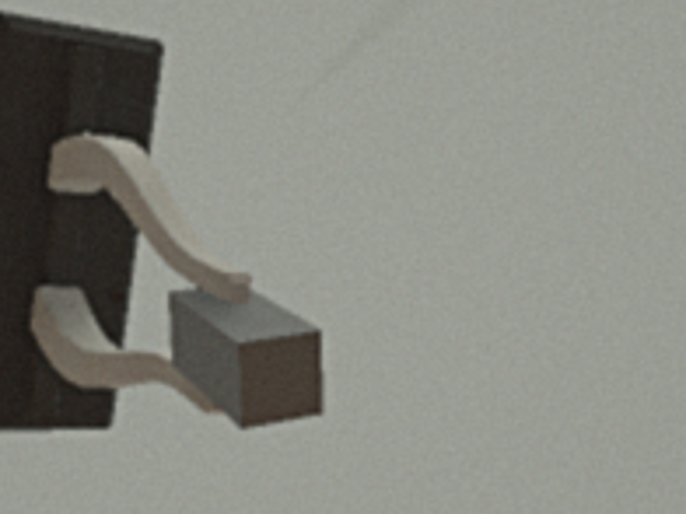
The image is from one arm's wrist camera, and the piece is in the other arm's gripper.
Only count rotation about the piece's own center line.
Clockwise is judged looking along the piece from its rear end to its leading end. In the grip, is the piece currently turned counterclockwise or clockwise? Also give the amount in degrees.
Clockwise, 11.2°
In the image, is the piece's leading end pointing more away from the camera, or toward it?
Toward
